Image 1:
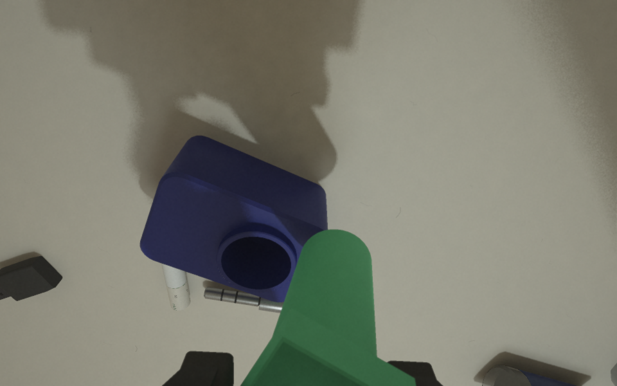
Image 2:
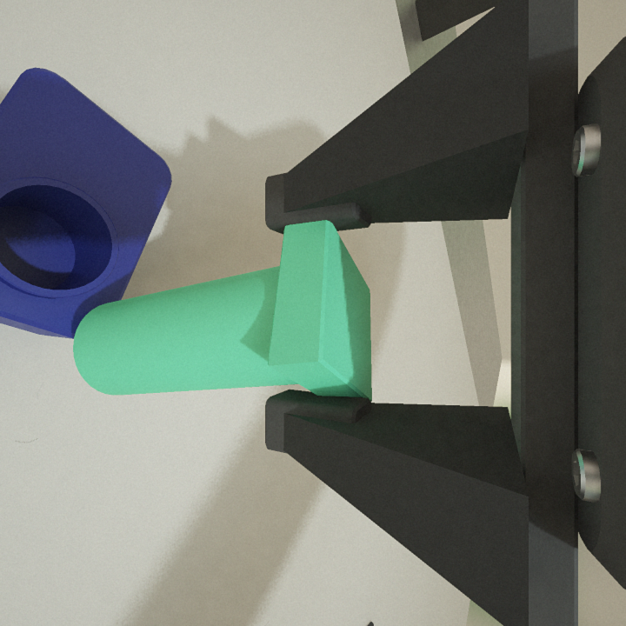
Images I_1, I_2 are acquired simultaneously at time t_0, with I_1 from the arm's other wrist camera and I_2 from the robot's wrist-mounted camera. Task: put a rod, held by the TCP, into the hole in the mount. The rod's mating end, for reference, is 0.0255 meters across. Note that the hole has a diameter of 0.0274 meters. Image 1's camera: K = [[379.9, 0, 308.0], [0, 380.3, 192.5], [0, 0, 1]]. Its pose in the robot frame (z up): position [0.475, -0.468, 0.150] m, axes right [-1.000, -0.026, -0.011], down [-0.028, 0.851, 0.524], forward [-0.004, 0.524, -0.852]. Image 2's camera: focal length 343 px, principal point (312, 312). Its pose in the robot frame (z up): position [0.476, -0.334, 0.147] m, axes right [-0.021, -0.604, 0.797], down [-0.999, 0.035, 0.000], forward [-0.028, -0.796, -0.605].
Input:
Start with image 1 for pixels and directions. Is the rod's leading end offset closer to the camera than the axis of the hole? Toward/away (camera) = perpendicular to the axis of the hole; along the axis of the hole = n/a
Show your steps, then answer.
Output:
Image 1: tip at (335, 262), hole at (256, 264)
Image 2: tip at (120, 348), hole at (57, 238)
Let g be the gap along the axis, d the offset away from image 1's camera, and s the offset to the right in image 1
s ≈ 29.3 mm
In image 1 it looks -5.1 mm out along the axis: 0.68 g + 0.73 d - 0.1 s = -5.1
In image 2 it looks -2.1 mm out along the axis: 0.32 g - 0.8 d - 0.51 s = -2.1
Solving: g = 9.8 mm, d = -12.1 mm
Final answer: yes
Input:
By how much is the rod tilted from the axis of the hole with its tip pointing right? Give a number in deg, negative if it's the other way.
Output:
8
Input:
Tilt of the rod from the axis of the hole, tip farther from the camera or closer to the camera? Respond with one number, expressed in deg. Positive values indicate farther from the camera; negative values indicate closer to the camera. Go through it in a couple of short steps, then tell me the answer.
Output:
If it were straight, the rod would be seen about 42° from end-on
It's seen about 28° from end-on
Its back end leans 42 - 28 = 14° closer to the camera, so its tip points farther from the camera
Final answer: 14
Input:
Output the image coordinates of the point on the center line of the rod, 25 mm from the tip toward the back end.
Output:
(329, 302)
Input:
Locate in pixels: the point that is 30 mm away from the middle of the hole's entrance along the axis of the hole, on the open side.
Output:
(244, 327)
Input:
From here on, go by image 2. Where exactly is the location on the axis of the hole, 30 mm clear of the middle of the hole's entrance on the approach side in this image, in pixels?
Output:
(105, 220)
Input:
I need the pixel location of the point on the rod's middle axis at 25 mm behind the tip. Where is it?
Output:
(191, 338)
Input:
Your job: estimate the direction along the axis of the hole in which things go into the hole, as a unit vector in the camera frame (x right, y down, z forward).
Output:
[-0.80, 0.00, 0.60]
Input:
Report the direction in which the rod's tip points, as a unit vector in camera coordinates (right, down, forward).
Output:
[-0.91, 0.14, 0.39]
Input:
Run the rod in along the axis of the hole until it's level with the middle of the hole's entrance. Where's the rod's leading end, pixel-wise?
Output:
(105, 345)
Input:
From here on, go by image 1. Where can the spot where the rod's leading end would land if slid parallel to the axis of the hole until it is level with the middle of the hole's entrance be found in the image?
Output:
(334, 244)
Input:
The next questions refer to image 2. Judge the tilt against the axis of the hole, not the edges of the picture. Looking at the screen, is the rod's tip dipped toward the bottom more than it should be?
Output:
Yes
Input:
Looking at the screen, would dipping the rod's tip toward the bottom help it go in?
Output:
No
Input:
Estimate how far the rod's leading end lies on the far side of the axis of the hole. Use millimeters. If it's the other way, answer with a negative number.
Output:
7.8
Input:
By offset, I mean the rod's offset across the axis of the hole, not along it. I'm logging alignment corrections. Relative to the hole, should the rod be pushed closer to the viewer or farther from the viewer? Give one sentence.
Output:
It should be pushed closer to the viewer.
